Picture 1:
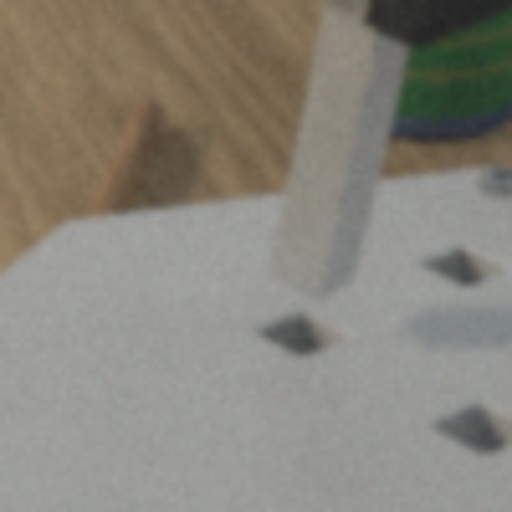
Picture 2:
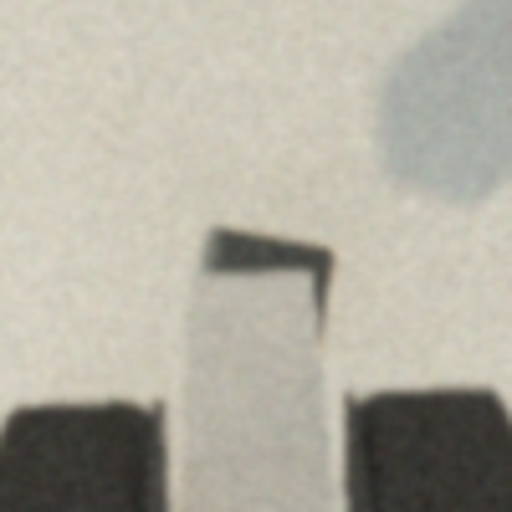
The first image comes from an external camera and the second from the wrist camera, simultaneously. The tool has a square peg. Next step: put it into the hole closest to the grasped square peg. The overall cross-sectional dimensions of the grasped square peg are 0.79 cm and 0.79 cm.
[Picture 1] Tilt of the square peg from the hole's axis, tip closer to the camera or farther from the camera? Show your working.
If it were straight, the square peg would be seen about 63° from end-on
It's seen about 60° from end-on
Its back end leans 63 - 60 = 3° closer to the camera, so its tip points farther from the camera
Answer: Farther

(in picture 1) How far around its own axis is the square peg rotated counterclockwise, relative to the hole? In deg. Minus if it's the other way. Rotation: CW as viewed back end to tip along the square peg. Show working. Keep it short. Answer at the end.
Across its tip, its midline runs from (285, 264) to (336, 292)
Matched to the hole, that would run from (289, 263) to (333, 294)
So it's rolled about 10° counterclockwise
Answer: +10

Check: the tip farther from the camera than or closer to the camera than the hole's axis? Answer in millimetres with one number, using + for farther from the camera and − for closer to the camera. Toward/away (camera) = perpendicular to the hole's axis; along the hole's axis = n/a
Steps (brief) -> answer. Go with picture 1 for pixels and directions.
Picture 1: tip at (311, 278), hole at (302, 332)
Picture 2: tip at (251, 329), hole at (264, 296)
Let g be the gap along the axis, d the offset away from picture 1's camera, and s the offset to the right in picture 1
s ≈ 0.8 mm
In picture 1 it looks 6.7 mm out along the axis: 0.88 g + 0.47 d = 6.7
In picture 2 it looks -0.1 mm across the axis (right is positive): -0.81 d + 0.59 s = -0.1
Solving: g = 7.2 mm, d = 0.7 mm
Answer: +0.7
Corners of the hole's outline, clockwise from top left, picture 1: (253, 330), (303, 309), (352, 334), (301, 356)
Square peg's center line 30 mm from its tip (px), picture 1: (359, 63)
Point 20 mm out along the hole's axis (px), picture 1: (308, 186)
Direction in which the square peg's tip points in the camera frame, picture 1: [-0.13, 0.88, 0.46]
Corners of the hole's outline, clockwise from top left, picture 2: (210, 226), (336, 250), (318, 365), (193, 341)
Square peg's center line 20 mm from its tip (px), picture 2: (256, 475)
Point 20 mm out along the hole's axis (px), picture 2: (215, 440)
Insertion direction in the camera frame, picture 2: [0.12, -0.29, 0.95]
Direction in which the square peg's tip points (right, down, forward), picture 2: [-0.04, -0.25, 0.97]
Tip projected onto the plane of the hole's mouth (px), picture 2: (267, 283)
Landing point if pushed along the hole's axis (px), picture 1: (309, 330)

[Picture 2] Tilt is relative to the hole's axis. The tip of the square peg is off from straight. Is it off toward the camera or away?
away
